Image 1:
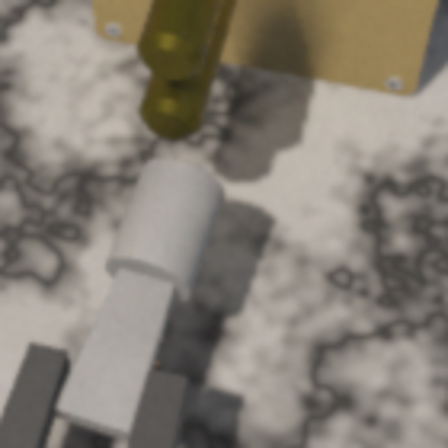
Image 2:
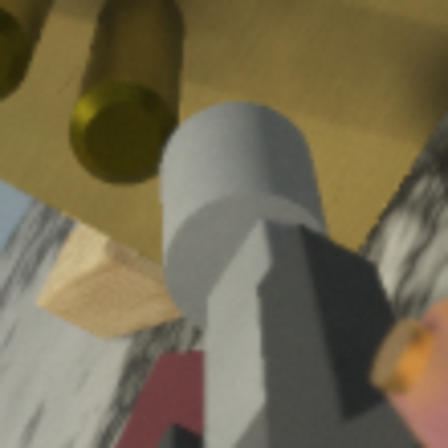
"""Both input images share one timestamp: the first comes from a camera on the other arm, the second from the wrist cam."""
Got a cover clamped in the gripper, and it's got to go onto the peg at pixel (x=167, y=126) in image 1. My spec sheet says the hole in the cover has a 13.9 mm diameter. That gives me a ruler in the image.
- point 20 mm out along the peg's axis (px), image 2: [113, 195]
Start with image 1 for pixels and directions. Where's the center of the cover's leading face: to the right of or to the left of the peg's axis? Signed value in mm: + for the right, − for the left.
7
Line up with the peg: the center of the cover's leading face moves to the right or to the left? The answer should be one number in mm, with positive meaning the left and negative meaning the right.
7
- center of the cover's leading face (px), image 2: [237, 170]
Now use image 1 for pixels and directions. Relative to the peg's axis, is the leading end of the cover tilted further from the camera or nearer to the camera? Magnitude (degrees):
nearer, 6°
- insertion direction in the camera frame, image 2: [-0.02, -0.32, 0.95]
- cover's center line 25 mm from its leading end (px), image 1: [145, 285]
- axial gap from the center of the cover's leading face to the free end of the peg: 4 mm
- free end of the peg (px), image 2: [122, 139]
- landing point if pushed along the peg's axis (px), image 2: [236, 160]
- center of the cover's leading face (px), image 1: [184, 181]
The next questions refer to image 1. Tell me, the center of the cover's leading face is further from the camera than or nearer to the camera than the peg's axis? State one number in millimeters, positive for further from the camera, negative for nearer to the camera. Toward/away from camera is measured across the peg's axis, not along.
13
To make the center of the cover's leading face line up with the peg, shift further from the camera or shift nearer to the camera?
nearer
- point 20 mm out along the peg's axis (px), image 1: [143, 207]
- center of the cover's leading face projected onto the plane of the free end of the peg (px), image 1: [188, 167]
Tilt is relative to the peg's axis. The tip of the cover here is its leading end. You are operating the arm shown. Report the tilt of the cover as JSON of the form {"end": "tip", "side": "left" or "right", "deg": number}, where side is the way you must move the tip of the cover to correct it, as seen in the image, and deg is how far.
{"end": "tip", "side": "left", "deg": 4}
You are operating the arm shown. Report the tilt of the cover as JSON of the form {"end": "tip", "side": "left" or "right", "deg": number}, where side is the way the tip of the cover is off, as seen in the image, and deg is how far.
{"end": "tip", "side": "right", "deg": 4}
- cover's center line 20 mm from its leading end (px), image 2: [246, 250]
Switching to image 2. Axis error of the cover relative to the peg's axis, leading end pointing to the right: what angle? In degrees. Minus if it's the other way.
-3
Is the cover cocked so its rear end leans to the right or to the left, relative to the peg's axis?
right
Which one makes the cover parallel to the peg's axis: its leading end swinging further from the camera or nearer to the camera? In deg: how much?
further, 7°
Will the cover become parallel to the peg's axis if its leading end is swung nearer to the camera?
no
